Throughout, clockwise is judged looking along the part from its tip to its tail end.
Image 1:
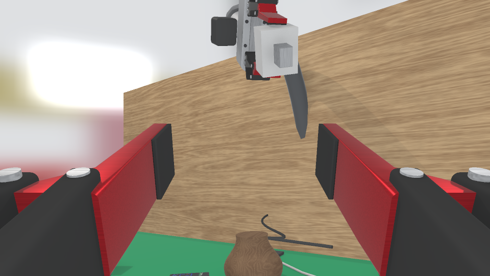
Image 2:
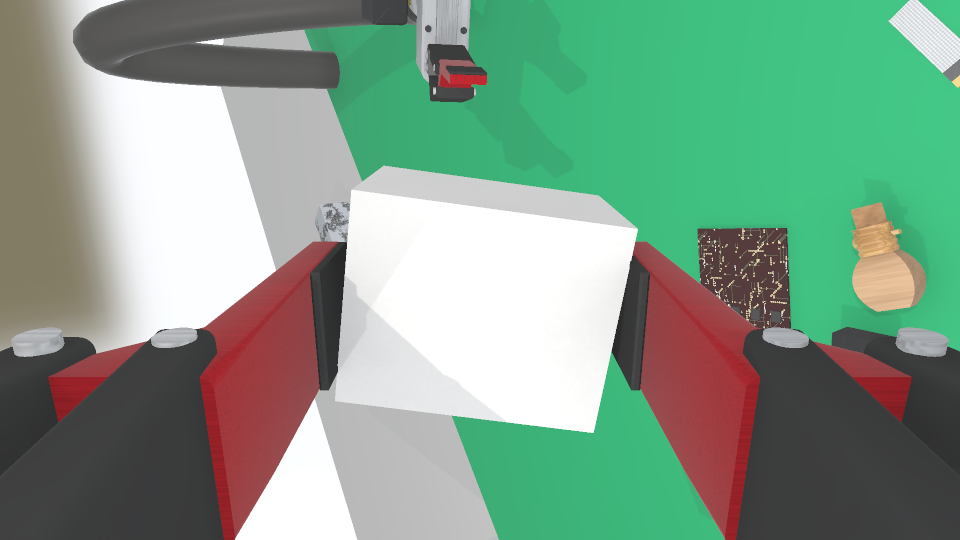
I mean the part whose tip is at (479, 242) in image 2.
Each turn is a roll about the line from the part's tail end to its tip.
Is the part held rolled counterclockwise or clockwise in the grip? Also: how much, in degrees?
counterclockwise, 8°
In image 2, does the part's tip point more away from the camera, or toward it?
away
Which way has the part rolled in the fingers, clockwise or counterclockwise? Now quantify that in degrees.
counterclockwise, 8°
